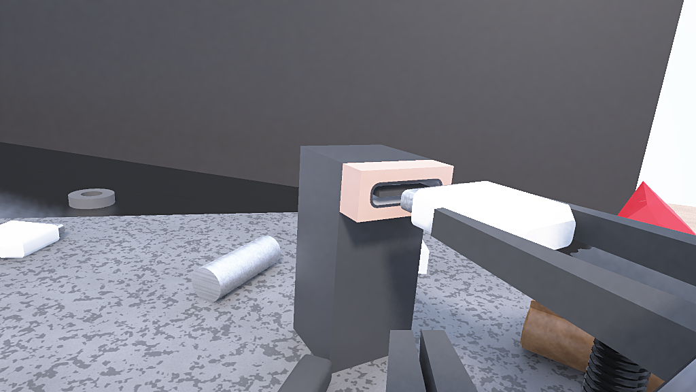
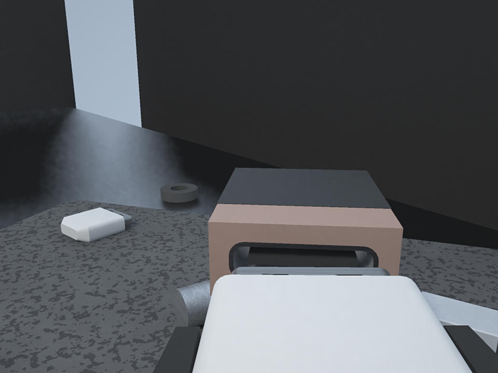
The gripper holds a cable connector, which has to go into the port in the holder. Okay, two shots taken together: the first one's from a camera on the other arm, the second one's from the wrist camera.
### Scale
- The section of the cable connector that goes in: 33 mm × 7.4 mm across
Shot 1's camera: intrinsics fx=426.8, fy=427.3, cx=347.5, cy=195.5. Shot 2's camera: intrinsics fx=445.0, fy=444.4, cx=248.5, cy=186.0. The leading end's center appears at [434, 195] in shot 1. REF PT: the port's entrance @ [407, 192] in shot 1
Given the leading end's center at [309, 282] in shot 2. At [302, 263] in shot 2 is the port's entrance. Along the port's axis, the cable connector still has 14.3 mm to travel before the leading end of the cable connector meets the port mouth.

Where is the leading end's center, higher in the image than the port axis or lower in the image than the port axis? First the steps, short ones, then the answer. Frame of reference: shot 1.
Leading end at [434, 195], port at [407, 192]
Gap along the axis ≈ 14.3 mm
Pushed straight in, it lands at [411, 186]
Its miss has a component of 7.2 px toward the top of the picture
Scale that way ≈ 2.53 px/mm
Offset = 7.2 / 2.53 = 2.8 mm
Answer: Higher
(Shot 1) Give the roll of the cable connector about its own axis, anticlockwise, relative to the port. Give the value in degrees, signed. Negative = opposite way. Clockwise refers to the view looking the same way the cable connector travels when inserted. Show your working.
Across its leading end, its midline runs from [433, 205] to [436, 186]
Matched to the port, that would run from [433, 205] to [436, 185]
So it's rolled about 1° anticlockwise
Answer: 1
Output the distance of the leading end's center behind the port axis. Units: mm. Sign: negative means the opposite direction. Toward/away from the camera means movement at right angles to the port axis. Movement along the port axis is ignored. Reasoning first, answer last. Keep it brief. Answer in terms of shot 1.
Shot 1: leading end at [434, 195], port at [407, 192]
Shot 2: leading end at [309, 282], port at [302, 263]
Let g be the gap along the axis, d the offset away from shot 1's camera, and s the offset downward in shot 1
s ≈ -2.8 mm
In shot 1 it looks 9.5 mm out along the axis: 0.66 g + 0.75 d + 0.01 s = 9.5
In shot 2 it looks 1.4 mm across the axis (right is positive): 0.91 d - 0.42 s = 1.4
Solving: g = 14.2 mm, d = 0.2 mm
Answer: 0.2
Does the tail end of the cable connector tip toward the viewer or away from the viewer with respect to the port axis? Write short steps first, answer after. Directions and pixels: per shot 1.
Leading end at [434, 195]
30 mm back along its center line: [502, 220]
If it were straight, that would be at [499, 220]
The difference has a component of 2.8 px away from the viewer
At about 2.03 px/mm, that's 2.8 / 2.03 = 1.4 mm
Its tail end leans asin(1.4 / 30) = 3° that way, so its leading end points toward the viewer
Answer: Away
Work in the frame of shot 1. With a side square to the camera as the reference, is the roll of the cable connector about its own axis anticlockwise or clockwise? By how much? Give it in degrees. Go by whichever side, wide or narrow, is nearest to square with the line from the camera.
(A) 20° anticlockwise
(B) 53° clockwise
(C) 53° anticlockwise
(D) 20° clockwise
A
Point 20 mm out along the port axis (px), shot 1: [442, 207]
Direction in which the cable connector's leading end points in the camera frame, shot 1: [-0.54, -0.26, 0.80]
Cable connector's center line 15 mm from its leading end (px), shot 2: [317, 324]
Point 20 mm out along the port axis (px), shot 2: [304, 308]
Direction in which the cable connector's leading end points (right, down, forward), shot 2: [0.05, -0.28, 0.96]
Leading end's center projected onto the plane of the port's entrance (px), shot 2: [307, 253]
